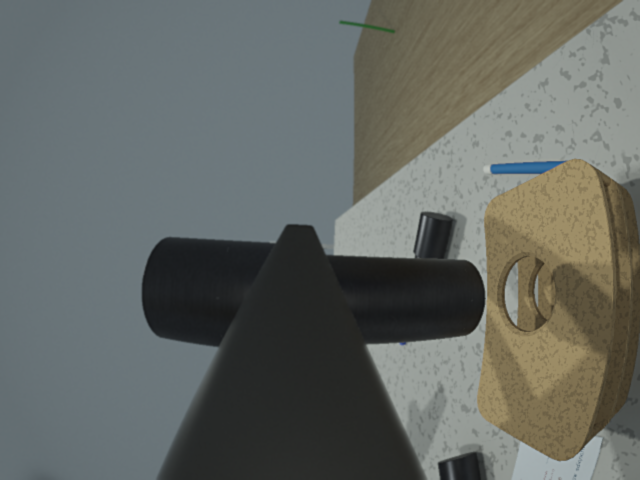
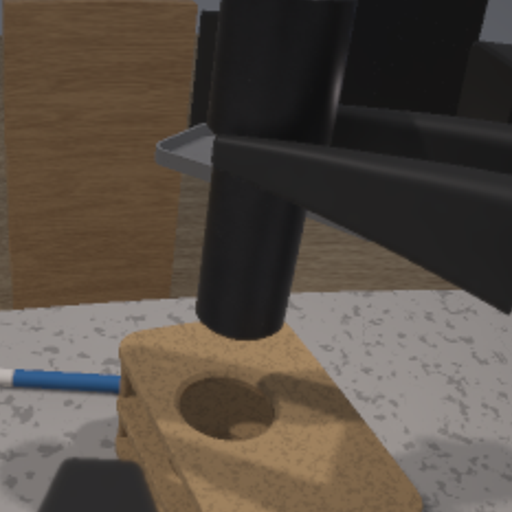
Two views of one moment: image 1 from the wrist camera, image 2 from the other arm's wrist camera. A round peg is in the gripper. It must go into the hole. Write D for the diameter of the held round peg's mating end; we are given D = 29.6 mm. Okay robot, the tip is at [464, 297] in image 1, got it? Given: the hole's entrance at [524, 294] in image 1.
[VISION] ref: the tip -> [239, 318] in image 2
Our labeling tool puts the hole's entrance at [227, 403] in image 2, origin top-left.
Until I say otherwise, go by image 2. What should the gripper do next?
It's lined up and straight, so slide it straight in.
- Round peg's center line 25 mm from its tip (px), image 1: [408, 300]
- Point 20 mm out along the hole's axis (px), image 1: [495, 297]
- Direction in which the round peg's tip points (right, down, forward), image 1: [1.00, 0.05, 0.08]
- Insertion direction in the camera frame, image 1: [1.00, 0.05, 0.08]
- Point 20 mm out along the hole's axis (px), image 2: [235, 359]
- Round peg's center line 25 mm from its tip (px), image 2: [250, 252]
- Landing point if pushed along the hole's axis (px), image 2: [224, 402]
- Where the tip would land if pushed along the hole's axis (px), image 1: [522, 292]
